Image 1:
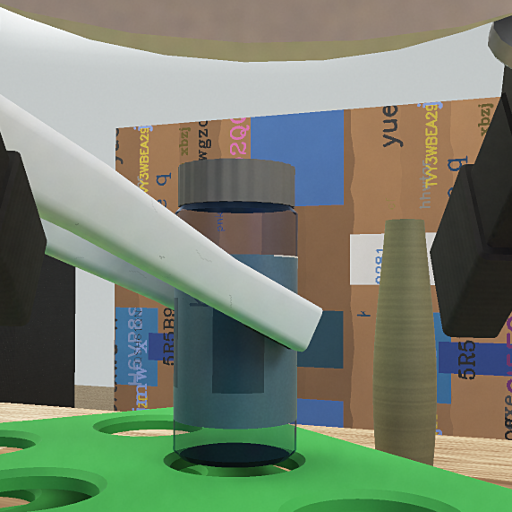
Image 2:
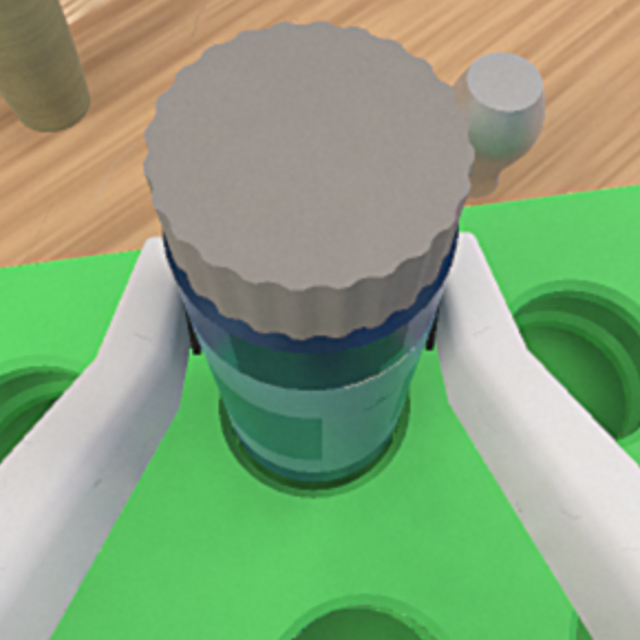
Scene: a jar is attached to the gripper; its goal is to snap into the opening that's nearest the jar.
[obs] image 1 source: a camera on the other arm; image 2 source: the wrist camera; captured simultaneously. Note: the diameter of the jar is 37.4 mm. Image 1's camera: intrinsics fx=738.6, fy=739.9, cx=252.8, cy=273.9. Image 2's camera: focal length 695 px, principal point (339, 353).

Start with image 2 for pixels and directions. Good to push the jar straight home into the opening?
Yes. It's lined up and straight, so push it straight in.
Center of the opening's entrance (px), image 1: (234, 458)
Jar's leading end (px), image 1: (234, 454)
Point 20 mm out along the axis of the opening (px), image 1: (235, 392)
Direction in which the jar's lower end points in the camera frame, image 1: [-0.01, 1.00, -0.02]
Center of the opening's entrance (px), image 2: (314, 402)
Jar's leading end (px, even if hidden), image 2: (314, 400)
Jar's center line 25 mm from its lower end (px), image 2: (314, 358)
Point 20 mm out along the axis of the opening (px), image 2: (314, 370)
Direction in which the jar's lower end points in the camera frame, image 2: [-0.03, 0.38, 0.92]
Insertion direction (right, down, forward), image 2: [-0.03, 0.38, 0.93]
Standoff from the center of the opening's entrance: 1.4 mm
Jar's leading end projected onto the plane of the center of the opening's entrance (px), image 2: (315, 401)
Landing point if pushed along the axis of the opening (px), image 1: (234, 458)
